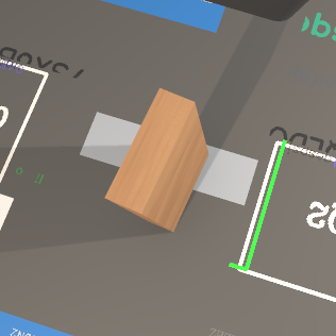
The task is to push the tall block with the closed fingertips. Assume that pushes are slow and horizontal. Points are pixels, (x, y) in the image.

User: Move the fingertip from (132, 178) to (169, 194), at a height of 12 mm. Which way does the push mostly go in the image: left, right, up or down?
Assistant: right

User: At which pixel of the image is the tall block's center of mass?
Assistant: (167, 171)

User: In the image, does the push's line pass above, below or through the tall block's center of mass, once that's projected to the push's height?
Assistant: Below it

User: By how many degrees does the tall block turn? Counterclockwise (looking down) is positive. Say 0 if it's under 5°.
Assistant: 25
